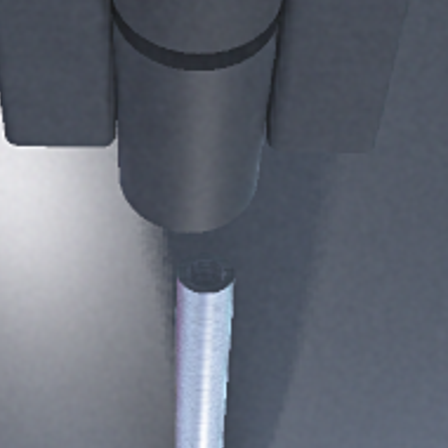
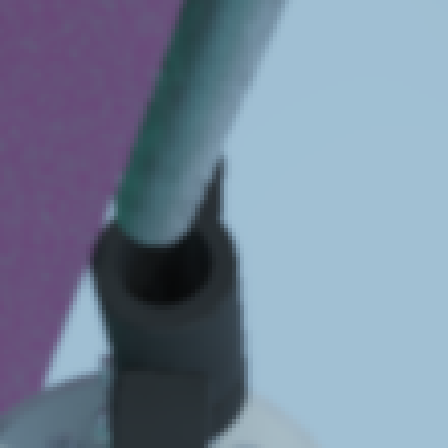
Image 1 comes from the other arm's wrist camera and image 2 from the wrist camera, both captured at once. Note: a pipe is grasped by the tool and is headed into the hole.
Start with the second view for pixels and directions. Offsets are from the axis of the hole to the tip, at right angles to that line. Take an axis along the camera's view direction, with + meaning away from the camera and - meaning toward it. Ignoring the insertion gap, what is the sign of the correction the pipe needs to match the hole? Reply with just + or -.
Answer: +
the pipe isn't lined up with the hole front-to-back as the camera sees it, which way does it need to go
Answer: back, away from the camera
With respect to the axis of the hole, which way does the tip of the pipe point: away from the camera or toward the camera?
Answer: Away
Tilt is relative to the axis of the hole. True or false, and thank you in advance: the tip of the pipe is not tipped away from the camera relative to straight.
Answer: False
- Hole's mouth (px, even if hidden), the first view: [188, 176]
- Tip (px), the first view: [205, 272]
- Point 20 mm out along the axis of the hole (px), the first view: [183, 282]
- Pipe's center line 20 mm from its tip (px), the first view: [200, 385]
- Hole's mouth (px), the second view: [164, 262]
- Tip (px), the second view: [153, 208]
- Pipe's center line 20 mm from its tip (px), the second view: [195, 102]
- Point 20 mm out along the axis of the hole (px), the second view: [148, 166]
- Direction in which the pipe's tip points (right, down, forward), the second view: [-0.28, 0.35, 0.90]
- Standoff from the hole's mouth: 17.3 mm
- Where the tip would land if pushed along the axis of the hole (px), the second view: [166, 288]
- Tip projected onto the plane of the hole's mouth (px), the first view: [213, 179]
